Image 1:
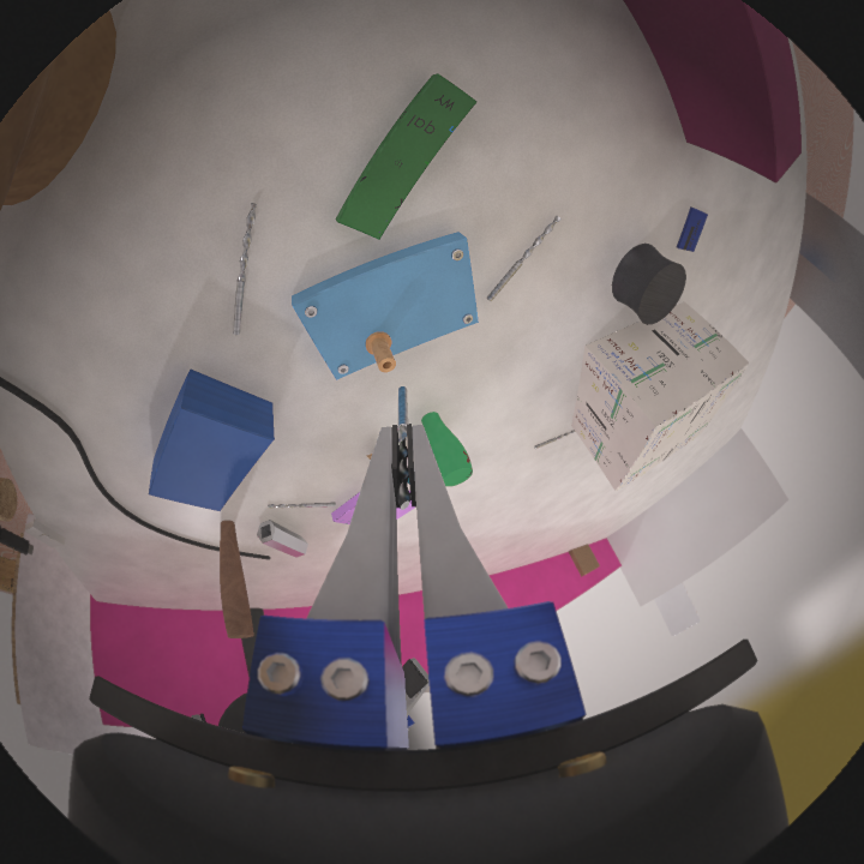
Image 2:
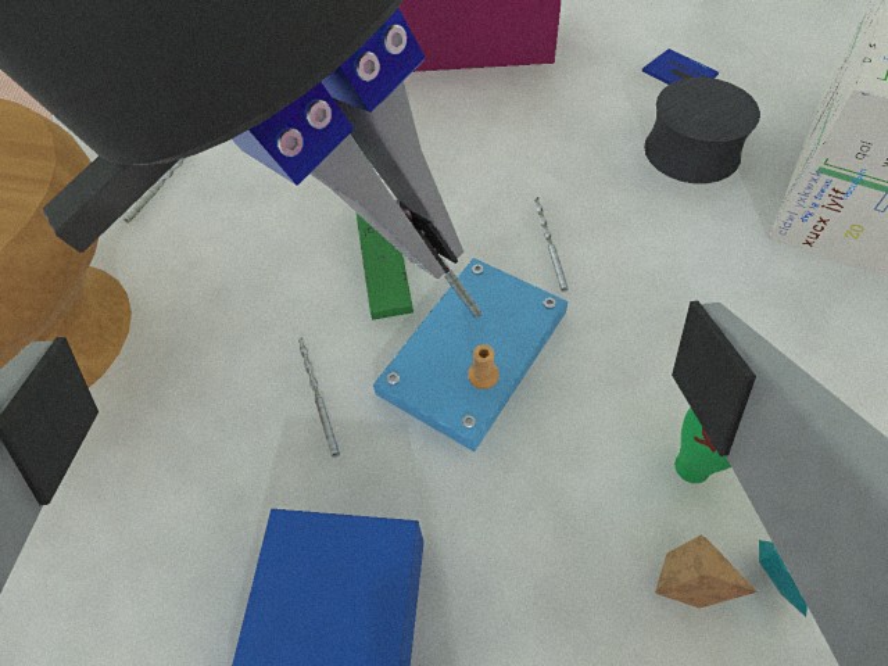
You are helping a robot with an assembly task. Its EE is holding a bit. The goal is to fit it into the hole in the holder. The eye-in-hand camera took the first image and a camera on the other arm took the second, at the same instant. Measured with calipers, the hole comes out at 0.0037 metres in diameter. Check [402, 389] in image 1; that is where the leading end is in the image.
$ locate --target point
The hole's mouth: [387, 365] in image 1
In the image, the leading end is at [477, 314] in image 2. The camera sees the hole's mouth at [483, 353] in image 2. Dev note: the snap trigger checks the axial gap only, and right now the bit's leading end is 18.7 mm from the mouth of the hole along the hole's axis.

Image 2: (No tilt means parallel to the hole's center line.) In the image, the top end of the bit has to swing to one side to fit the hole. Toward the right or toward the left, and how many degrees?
Toward the right, 23°
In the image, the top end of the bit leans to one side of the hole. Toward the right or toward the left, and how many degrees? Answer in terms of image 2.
Toward the left, 23°
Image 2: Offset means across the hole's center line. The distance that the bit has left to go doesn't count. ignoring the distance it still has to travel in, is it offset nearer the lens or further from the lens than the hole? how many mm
further from the lens, 3.3 mm
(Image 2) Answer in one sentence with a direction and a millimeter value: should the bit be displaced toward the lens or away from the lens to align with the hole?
It should be displaced 3.3 mm toward the lens.
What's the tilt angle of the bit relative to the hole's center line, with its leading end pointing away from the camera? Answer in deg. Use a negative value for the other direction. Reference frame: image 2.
-2
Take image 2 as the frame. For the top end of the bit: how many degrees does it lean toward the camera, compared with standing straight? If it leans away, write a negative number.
-2°
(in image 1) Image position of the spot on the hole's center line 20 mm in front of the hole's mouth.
[401, 400]
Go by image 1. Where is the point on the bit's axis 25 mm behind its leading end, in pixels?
[403, 431]
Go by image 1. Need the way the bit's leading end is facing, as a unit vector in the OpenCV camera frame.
[-0.08, -0.58, 0.81]
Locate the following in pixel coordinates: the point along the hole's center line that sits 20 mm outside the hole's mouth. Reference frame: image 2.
[484, 320]
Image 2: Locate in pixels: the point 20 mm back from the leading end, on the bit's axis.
[451, 278]
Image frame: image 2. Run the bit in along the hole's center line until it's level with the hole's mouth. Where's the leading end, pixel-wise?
[477, 345]
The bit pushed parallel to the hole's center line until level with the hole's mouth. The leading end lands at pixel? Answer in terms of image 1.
[389, 357]
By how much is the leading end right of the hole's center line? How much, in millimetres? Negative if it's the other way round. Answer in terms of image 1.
1.8
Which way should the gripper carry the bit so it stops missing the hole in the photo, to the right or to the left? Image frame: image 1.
It should carry it to the left.
